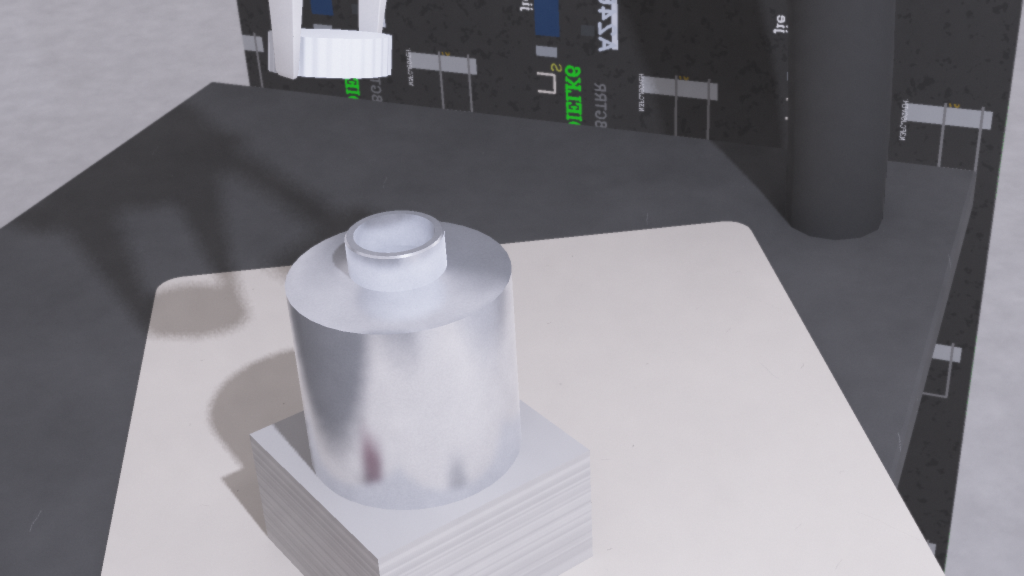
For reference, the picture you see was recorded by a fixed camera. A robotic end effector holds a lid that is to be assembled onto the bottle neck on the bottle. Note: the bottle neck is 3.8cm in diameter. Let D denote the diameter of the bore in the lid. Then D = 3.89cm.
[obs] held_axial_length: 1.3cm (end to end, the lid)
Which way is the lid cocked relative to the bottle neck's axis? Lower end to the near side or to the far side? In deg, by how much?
Near side, 16°
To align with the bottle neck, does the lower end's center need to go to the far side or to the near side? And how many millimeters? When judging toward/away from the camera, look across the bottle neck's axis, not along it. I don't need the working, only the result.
Far side, 6.4 mm
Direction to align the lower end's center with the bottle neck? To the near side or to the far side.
Far side
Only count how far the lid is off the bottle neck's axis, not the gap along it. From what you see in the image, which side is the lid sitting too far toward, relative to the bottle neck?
The left
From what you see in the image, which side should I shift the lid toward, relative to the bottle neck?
The right
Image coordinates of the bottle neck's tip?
[394, 232]
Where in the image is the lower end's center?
[329, 71]
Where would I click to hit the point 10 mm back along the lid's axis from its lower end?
[330, 42]
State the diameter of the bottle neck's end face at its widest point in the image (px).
96 px
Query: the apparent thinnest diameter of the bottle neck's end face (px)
45 px
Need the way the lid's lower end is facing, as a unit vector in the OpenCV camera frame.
[-0.05, 0.97, 0.24]
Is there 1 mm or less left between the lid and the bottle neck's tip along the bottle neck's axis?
No
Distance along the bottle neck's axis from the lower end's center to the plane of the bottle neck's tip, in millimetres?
69.6 mm
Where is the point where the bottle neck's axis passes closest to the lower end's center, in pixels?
[375, 60]
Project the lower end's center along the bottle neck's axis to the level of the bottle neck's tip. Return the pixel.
[351, 245]
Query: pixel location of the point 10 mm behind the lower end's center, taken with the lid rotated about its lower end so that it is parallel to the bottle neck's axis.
[326, 44]
